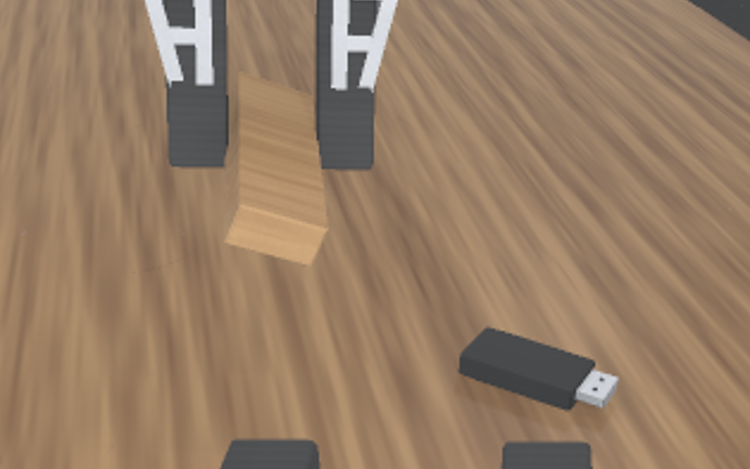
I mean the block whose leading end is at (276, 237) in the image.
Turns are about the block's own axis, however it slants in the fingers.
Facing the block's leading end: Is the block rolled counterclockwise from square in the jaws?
no
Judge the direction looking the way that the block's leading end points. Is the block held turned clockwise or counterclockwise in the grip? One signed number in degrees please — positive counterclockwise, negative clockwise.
19
